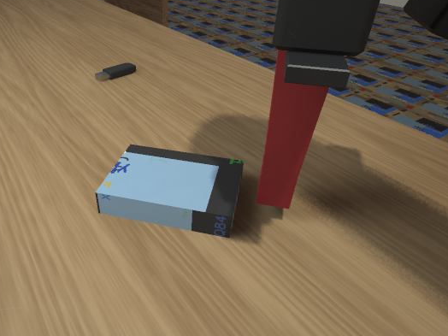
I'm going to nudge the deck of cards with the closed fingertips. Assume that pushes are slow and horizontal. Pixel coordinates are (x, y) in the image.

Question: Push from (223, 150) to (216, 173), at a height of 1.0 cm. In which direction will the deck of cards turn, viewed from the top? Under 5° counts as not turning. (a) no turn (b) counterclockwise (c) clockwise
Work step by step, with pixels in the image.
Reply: In the image, it goes mostly down.
The center of mass is at (174, 185).
The push's line passes right of the center of mass.
Pushing down, right of the center of mass, turns it clockwise.
Answer: c
